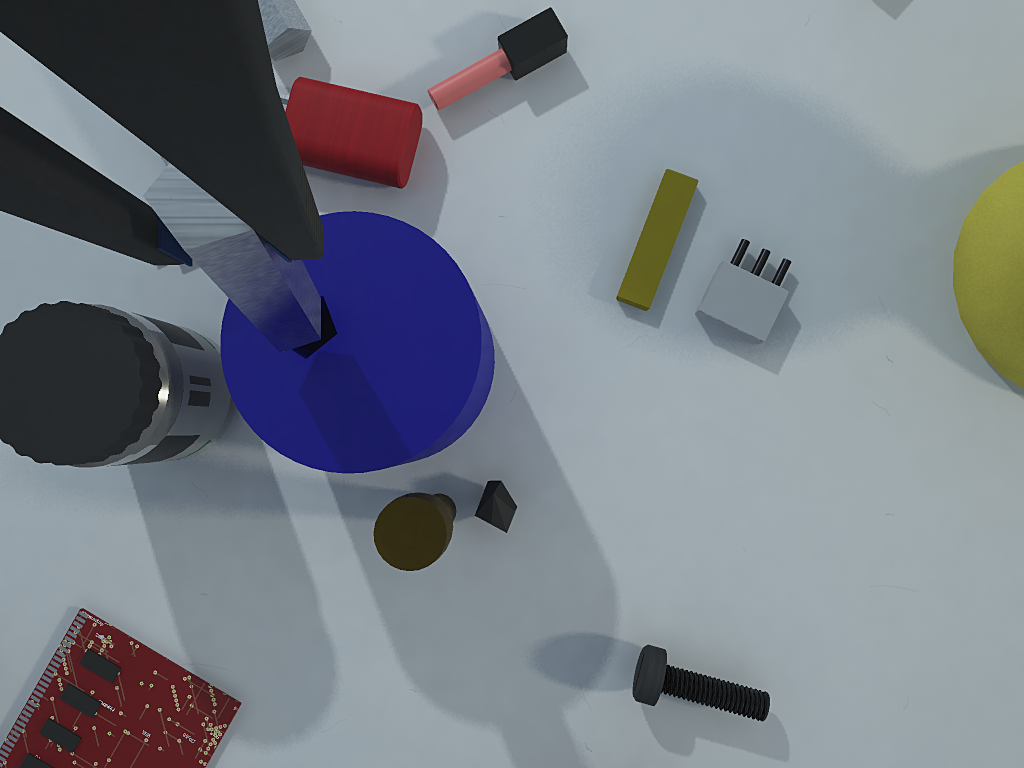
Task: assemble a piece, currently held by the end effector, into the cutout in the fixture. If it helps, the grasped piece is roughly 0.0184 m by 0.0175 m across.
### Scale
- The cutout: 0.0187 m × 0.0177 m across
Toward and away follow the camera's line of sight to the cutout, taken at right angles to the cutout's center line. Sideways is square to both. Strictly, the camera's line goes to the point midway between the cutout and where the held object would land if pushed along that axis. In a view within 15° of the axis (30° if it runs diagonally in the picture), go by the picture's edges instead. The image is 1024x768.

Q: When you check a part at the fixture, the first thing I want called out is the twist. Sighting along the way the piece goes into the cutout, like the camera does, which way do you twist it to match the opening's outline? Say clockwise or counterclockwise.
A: counterclockwise

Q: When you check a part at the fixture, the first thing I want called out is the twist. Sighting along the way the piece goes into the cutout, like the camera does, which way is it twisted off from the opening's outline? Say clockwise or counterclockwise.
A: clockwise

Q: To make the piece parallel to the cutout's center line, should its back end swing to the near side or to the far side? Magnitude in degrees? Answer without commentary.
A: far side, 5°

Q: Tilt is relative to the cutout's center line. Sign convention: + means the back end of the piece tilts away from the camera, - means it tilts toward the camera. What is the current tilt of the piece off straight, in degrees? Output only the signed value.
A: -5

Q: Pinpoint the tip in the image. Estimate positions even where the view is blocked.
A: (291, 319)

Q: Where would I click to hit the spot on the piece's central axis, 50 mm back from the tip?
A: (254, 267)

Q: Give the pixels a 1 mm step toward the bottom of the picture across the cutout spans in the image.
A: 3.5

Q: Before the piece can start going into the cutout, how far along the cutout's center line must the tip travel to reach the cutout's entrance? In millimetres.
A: 12.5 mm

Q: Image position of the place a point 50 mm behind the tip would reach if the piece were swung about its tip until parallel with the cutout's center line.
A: (221, 288)

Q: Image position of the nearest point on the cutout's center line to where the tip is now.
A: (291, 319)

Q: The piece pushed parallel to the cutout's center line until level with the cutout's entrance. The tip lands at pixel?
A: (304, 325)

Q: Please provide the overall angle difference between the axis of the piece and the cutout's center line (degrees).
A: 9°
